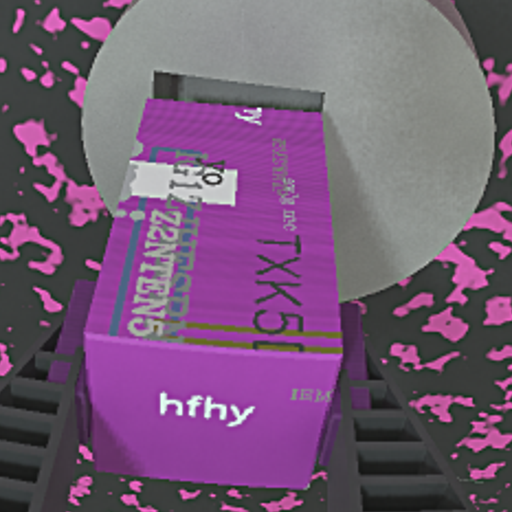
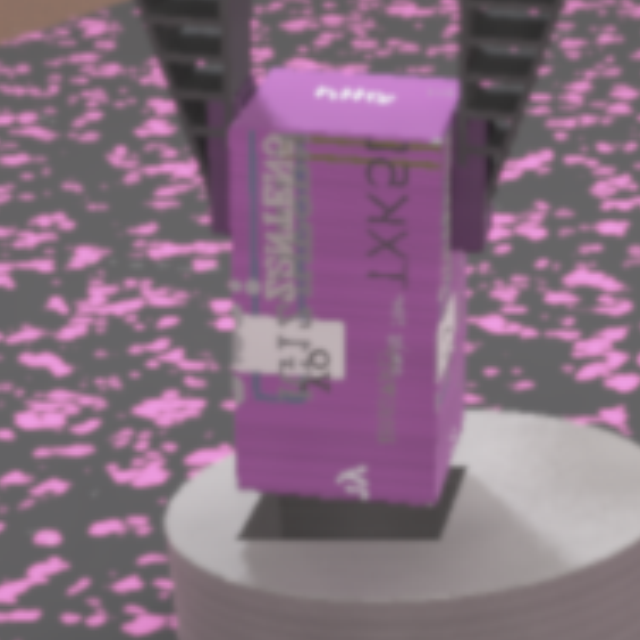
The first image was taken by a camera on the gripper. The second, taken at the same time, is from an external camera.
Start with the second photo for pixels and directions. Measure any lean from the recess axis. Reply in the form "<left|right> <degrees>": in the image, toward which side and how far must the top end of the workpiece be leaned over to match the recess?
left 4
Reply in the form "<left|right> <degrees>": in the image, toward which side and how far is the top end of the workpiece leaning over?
right 4
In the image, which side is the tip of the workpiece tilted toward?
Left
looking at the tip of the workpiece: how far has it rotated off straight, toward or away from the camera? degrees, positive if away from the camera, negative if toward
+3°
